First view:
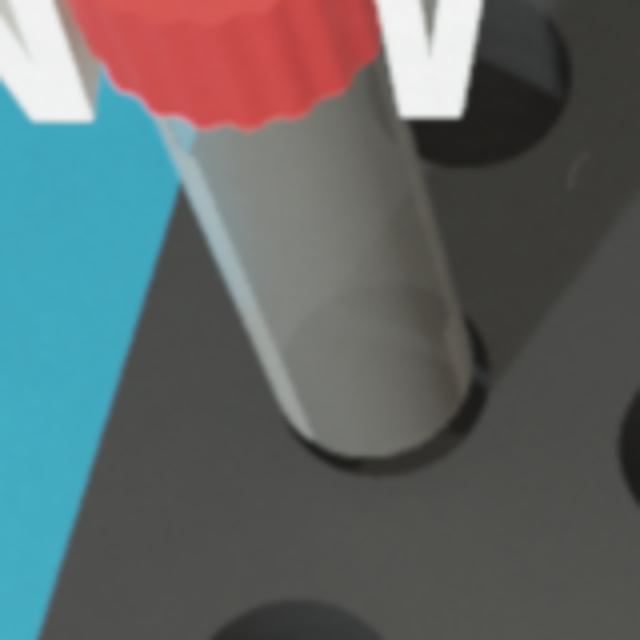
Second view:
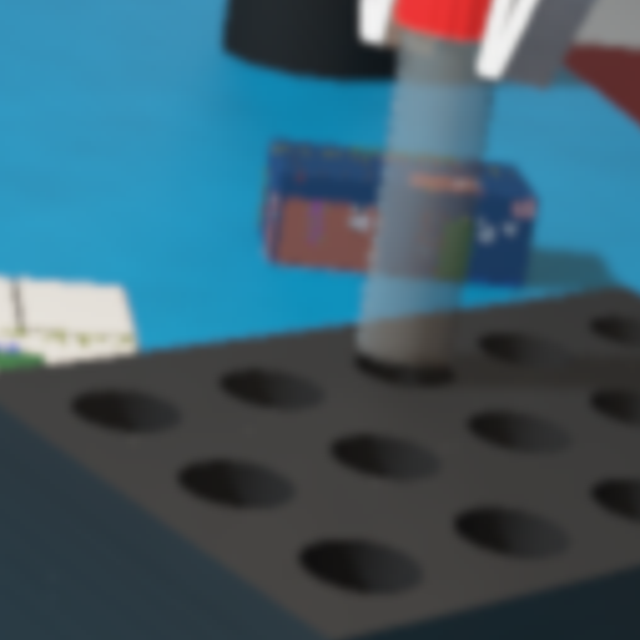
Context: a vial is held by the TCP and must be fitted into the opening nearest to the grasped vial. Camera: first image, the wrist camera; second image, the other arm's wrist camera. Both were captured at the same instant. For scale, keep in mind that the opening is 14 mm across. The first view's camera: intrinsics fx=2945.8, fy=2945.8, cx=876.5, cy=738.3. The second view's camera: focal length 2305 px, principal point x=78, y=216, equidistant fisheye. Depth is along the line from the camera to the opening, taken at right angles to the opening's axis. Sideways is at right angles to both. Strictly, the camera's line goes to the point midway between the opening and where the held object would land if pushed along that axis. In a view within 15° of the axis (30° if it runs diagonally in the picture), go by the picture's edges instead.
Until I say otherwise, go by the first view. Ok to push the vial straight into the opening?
Yes. It's lined up and straight, so push it straight in.
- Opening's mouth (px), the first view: x=384, y=378
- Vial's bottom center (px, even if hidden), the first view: x=375, y=371
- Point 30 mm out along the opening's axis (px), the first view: x=305, y=152
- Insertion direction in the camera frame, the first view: [-0.01, 0.31, 0.95]
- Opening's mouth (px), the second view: x=404, y=368
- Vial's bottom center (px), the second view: x=403, y=354
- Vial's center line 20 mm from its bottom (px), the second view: x=426, y=214
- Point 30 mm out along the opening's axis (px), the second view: x=439, y=157
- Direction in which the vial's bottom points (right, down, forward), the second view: [-0.11, 0.95, 0.30]
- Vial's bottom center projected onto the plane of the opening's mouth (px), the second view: x=401, y=368
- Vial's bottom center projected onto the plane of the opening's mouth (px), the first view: x=379, y=385
